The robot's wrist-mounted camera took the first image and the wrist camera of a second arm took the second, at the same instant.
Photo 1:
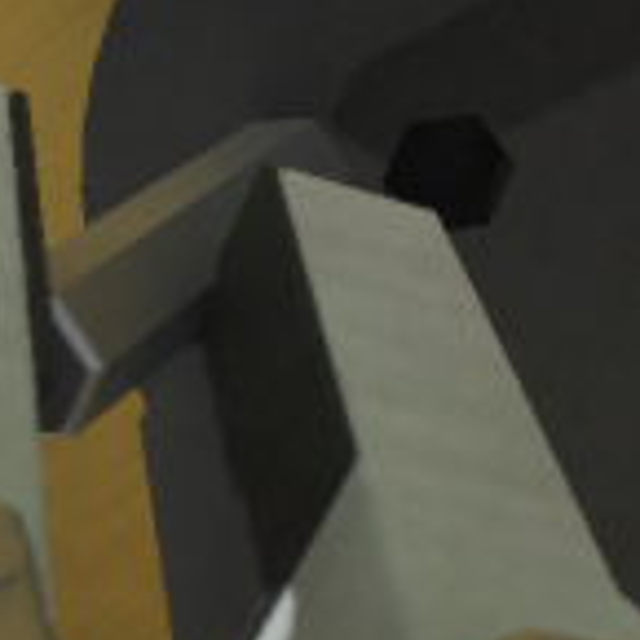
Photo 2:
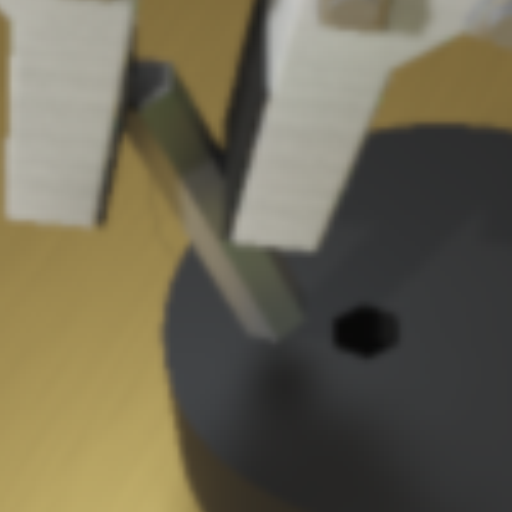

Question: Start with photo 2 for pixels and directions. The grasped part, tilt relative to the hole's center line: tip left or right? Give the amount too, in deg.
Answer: Right, 17°
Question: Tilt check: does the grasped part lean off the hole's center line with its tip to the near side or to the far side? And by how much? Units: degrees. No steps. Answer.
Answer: 0°
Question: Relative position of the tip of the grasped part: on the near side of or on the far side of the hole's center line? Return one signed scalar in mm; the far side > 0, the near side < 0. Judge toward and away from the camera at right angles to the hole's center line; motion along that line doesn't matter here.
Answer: -1.5
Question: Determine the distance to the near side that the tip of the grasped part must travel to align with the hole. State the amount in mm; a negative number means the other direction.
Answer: -1.5
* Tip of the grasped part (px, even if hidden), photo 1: (292, 174)
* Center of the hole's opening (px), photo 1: (449, 174)
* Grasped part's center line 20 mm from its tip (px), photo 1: (175, 258)
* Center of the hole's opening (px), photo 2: (366, 331)
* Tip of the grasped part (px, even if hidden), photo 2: (278, 316)
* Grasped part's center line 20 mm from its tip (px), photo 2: (211, 204)
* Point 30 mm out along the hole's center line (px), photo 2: (352, 146)
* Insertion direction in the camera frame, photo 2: [0.08, 0.65, 0.76]
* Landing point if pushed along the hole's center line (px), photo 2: (282, 348)
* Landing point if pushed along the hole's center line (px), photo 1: (296, 144)
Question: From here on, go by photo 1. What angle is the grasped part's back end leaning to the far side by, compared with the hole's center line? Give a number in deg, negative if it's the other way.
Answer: -6
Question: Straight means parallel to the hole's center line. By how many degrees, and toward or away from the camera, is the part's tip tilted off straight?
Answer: 6 degrees, away from the camera.
